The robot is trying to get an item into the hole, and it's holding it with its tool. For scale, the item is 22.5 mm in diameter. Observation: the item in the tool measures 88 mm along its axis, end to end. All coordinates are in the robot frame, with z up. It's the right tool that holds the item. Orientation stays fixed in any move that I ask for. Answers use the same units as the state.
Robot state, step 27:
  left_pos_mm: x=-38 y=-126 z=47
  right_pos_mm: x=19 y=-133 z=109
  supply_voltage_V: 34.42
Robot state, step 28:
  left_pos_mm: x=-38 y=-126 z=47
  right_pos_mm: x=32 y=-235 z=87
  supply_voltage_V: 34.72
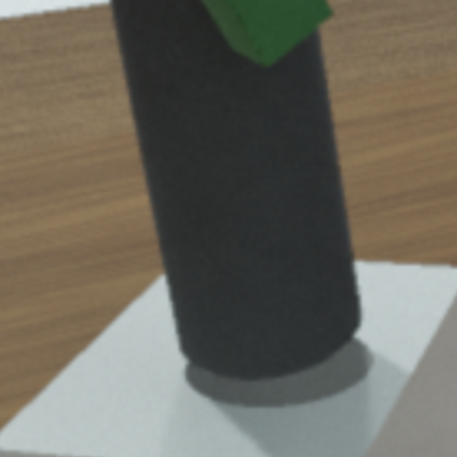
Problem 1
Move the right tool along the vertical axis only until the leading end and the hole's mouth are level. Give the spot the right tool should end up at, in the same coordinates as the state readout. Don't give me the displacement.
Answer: x=32 y=-235 z=84

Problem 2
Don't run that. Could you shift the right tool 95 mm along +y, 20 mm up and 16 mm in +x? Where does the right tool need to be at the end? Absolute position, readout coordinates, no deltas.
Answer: x=48 y=-140 z=107

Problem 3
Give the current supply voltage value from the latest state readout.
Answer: 34.72 V

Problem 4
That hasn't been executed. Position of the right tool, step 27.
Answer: x=19 y=-133 z=109
